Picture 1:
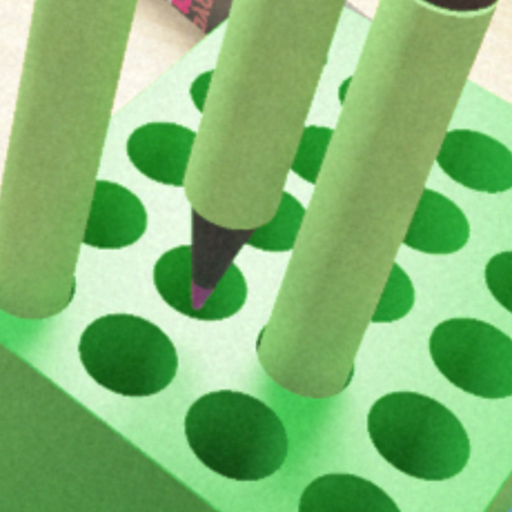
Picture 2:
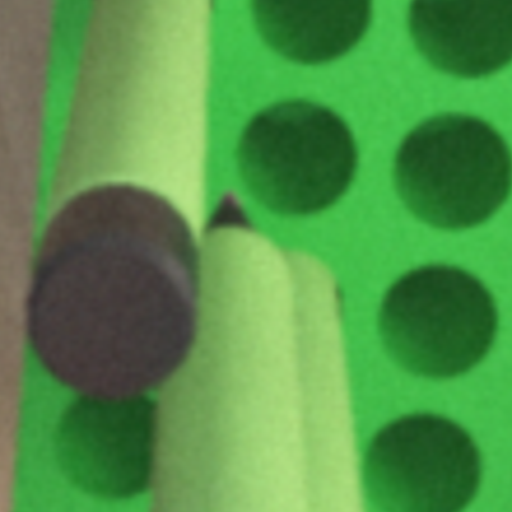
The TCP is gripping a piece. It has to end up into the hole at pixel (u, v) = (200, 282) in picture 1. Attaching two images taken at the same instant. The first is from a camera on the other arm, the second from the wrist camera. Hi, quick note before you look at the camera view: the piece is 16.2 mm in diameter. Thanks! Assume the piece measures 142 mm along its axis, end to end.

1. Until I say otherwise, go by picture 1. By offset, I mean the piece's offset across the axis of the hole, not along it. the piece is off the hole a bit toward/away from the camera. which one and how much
toward, 10.5 mm
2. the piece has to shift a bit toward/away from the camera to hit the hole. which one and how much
away, 10.5 mm
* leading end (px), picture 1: [196, 305]
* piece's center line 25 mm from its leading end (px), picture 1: [225, 211]
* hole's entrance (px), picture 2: [296, 158]
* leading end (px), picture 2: [228, 196]
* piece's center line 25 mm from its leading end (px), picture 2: [228, 272]
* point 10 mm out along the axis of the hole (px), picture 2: [299, 185]
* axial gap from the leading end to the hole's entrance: 5.6 mm
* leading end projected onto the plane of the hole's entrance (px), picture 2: [228, 181]
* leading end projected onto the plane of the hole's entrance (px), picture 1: [190, 325]
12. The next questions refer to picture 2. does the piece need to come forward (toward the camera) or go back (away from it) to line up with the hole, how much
forward, 3.0 mm
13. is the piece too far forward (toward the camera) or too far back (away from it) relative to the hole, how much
too far back, 3.0 mm
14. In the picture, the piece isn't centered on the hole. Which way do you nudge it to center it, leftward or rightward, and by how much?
Rightward, 10.1 mm
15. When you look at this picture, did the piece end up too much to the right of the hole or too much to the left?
left
